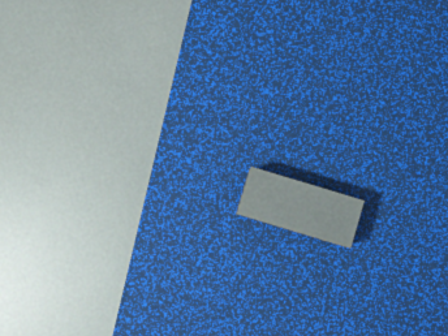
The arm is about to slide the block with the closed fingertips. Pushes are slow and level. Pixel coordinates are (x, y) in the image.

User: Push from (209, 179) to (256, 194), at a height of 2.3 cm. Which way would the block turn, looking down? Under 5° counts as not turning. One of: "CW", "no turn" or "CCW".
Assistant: no turn
